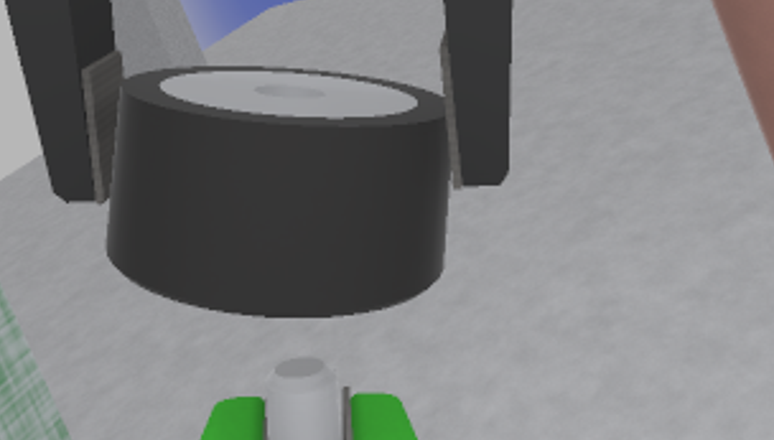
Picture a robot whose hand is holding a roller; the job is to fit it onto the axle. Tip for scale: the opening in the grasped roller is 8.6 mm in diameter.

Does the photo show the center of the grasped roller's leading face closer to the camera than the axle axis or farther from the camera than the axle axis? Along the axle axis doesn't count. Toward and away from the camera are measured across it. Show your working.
Leading end at (276, 254), axle at (299, 367)
Gap along the axis ≈ 11.9 mm
Pushed straight on, it lands at (283, 358)
Its miss has a component of 10.3 px farther from the camera
Scale that way ≈ 3.43 px/mm
Offset = 10.3 / 3.43 = 3.0 mm
Final answer: farther
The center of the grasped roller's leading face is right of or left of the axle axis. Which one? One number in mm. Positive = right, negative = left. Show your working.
Leading end at (276, 254), axle at (299, 367)
Gap along the axis ≈ 11.9 mm
Pushed straight on, it lands at (283, 358)
Its miss has a component of 15.5 px left
Scale that way ≈ 8.7 px/mm
Offset = 15.5 / 8.7 = 1.8 mm
Final answer: -1.8
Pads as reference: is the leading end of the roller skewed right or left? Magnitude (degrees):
left, 9°
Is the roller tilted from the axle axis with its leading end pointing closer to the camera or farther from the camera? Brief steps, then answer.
Leading end at (276, 254)
10 mm back along its center line: (283, 168)
If it were straight, that would be at (270, 168)
The difference has a component of 0.8 px closer to the camera
At about 1.67 px/mm, that's 0.8 / 1.67 = 0.5 mm
Its rear end leans asin(0.5 / 10) = 3° that way, so its leading end points farther from the camera
Final answer: farther
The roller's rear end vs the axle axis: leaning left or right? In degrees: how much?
right, 9°
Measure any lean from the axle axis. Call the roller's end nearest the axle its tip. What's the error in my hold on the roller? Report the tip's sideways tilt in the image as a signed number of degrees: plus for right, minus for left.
-9°
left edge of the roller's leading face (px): (107, 246)
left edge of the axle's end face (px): (274, 370)
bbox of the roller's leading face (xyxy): [105, 206, 442, 320]
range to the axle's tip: 12.6 cm
